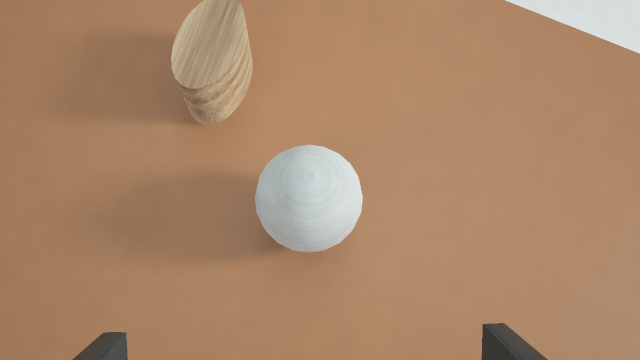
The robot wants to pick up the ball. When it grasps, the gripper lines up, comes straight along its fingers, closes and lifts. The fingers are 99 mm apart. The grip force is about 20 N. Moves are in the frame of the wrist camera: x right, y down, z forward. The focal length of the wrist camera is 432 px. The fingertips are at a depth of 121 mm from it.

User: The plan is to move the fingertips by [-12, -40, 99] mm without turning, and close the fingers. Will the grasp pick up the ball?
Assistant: Yes
